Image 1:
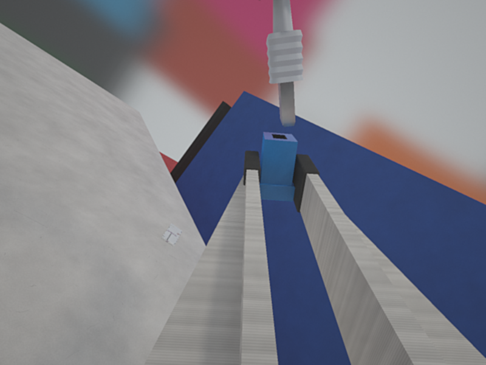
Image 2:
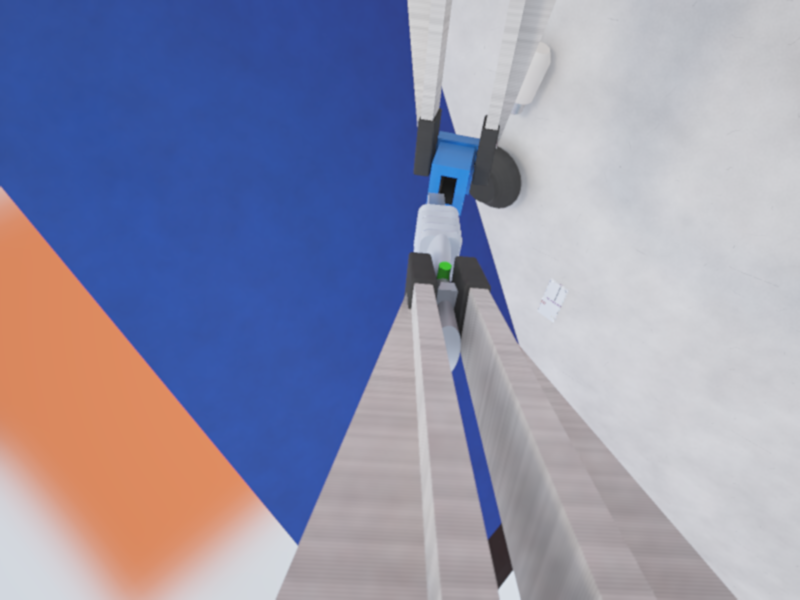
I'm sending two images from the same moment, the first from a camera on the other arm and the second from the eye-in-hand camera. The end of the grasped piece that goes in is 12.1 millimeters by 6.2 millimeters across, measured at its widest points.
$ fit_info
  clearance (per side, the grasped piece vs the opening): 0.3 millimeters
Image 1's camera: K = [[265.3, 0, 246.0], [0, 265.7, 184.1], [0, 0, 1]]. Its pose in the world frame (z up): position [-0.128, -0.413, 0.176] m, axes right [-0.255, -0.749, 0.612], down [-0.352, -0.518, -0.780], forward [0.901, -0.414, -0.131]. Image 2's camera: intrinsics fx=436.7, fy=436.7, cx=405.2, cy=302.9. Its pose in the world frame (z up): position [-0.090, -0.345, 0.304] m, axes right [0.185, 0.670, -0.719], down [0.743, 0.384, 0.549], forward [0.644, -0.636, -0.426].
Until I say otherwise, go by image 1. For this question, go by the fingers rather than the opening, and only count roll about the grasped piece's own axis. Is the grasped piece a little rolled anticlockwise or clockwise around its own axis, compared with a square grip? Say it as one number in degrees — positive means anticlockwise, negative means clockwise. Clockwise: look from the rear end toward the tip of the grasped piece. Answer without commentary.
0

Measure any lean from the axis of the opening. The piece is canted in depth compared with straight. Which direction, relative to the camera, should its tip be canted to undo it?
Toward the camera

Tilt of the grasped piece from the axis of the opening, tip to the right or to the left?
right

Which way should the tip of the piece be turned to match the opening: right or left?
Left

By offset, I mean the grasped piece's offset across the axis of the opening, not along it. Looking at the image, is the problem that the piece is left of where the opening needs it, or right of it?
It's right of it.

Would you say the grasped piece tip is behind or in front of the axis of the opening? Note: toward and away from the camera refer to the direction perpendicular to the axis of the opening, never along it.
behind
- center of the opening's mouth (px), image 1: (279, 136)
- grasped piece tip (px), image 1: (287, 124)
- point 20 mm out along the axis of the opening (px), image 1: (284, 94)
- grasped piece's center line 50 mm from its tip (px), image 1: (281, 8)
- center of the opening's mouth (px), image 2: (446, 190)
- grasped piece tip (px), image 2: (434, 203)
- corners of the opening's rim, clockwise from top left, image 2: (440, 175), (457, 178), (452, 205), (436, 202)
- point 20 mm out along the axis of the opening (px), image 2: (439, 215)
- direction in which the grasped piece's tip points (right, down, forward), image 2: [0.02, -0.66, 0.75]
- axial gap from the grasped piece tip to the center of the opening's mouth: 5.7 mm
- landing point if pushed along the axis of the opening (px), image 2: (436, 197)
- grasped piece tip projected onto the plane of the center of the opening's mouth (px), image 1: (286, 135)
